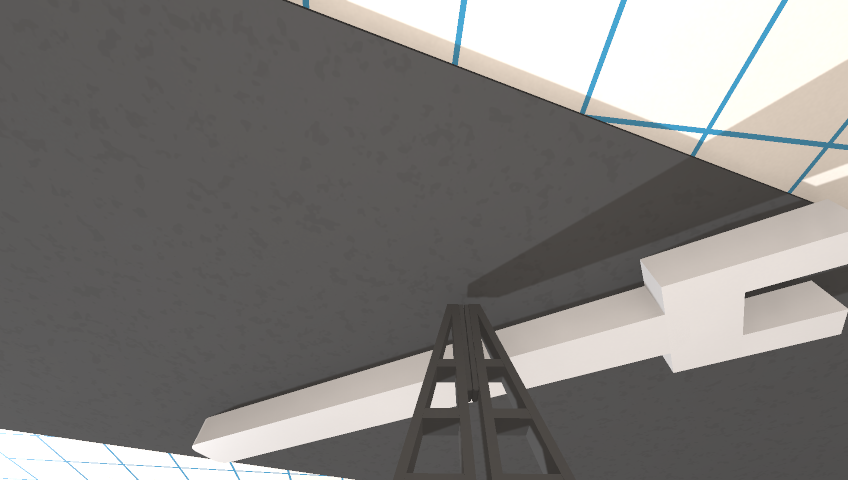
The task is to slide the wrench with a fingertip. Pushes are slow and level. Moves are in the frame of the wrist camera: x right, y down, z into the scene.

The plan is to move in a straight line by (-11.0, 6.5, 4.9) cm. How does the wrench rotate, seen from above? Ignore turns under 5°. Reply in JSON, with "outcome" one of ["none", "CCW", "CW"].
{"outcome": "none"}

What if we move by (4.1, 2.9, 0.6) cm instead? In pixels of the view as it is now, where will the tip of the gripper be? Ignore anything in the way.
(587, 394)
